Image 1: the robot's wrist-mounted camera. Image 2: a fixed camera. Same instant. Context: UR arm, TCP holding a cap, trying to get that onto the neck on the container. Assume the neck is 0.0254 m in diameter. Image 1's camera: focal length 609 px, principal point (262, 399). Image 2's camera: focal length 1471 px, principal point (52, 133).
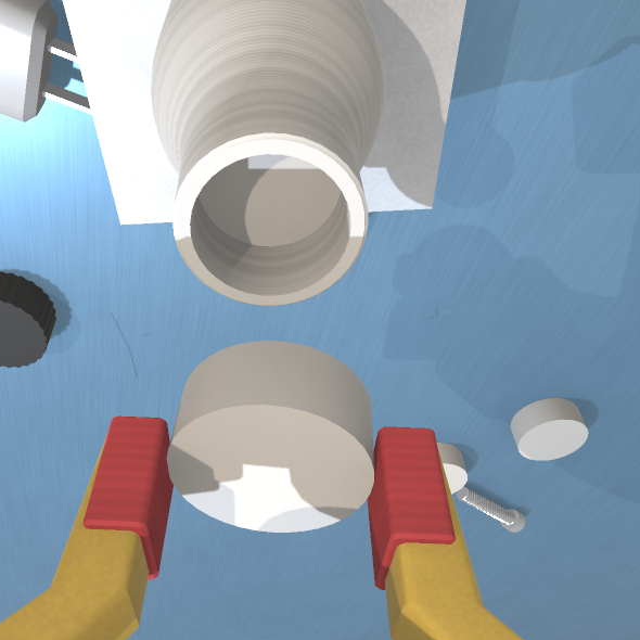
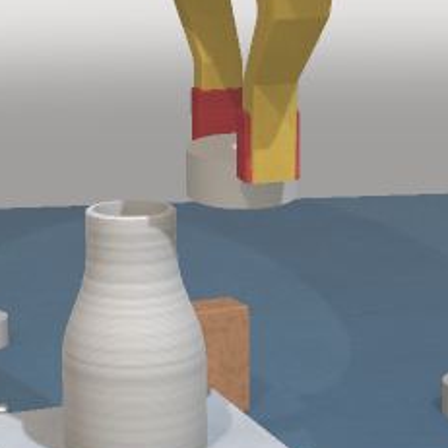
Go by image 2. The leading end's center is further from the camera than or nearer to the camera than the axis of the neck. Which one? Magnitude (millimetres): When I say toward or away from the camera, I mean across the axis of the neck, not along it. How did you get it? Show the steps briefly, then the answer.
Image 2: leading end at (242, 193), neck at (130, 208)
Image 1: leading end at (276, 411), neck at (270, 231)
Let g be the gap along the axis, d the offset away from image 2's camera, and s the offset to the right in image 2
s ≈ 31.5 mm
In image 2 it looks 3.7 mm out along the axis: 0.98 g + 0.2 d - 0.01 s = 3.7
In image 1 it looks 0.4 mm across the axis (right is positive): 0.94 d - 0.33 s = 0.4
Solving: g = 1.8 mm, d = 11.5 mm
Answer: Further, 11.5 mm
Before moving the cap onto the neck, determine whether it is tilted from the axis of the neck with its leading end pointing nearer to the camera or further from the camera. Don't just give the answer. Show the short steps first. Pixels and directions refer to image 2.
If it were straight, the cap would be seen about 79° from end-on
It's seen about 73° from end-on
Its back end leans 79 - 73 = 6° nearer to the camera, so its leading end points further from the camera
Answer: Further
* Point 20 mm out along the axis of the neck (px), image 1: (272, 334)
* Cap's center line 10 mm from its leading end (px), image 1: (271, 457)
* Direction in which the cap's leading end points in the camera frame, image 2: [0.04, 0.97, 0.25]
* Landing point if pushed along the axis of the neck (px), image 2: (242, 199)
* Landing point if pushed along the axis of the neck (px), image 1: (275, 403)
